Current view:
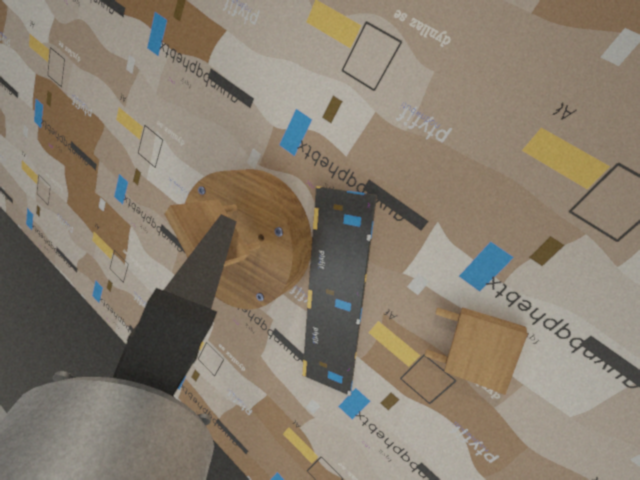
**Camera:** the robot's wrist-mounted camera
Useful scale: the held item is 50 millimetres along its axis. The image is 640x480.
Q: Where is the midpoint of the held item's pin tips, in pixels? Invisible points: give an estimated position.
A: [246, 226]
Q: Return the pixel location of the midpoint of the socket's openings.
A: [243, 228]
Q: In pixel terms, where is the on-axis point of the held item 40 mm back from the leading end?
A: [197, 237]
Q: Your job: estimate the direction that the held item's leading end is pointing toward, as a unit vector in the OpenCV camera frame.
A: [0.56, -0.20, 0.81]
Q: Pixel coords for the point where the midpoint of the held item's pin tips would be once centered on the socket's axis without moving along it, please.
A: [241, 228]
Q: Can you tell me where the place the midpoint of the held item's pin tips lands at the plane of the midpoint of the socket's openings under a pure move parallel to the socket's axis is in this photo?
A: [248, 225]
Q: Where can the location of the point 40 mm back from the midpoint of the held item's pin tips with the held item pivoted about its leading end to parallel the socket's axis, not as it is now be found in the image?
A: [203, 239]
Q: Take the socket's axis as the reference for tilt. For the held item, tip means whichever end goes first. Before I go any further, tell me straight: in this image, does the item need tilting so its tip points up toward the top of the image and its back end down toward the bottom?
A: Yes
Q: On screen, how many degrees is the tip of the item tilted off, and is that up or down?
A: 3.2°, down
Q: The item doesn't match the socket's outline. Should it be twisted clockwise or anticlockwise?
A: anticlockwise
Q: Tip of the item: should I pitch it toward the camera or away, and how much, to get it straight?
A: Away, 6.3°
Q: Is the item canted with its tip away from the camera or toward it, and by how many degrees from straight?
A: Tip toward the camera, 6.3°
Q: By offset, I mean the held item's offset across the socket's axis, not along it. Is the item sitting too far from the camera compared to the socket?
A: No
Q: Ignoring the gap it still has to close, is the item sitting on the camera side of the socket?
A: Yes
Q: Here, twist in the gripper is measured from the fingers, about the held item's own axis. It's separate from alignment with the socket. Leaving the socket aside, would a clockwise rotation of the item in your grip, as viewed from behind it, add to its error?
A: Yes
